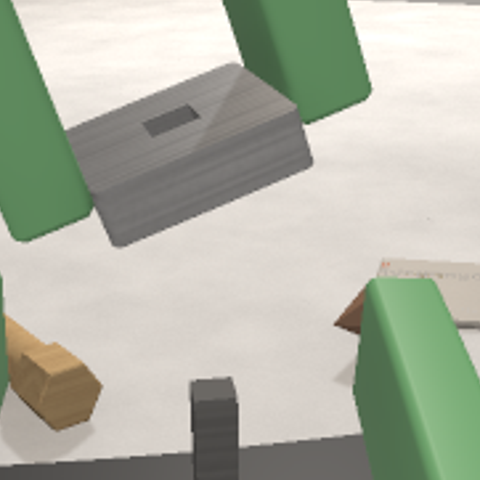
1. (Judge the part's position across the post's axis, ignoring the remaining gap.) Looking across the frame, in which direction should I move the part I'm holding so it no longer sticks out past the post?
To the right.

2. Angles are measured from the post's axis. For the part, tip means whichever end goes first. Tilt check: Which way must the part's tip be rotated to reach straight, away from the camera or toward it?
The tip must be rotated 7° toward the camera.

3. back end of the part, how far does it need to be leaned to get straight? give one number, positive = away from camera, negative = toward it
+7°

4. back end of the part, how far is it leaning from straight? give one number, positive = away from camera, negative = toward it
-7°

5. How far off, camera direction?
1.5 mm too close to the camera.

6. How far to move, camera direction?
1.5 mm away from the camera.

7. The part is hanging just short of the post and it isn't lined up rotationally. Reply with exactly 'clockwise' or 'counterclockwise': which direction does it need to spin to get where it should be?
clockwise

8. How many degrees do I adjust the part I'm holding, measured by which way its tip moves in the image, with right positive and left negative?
-16°
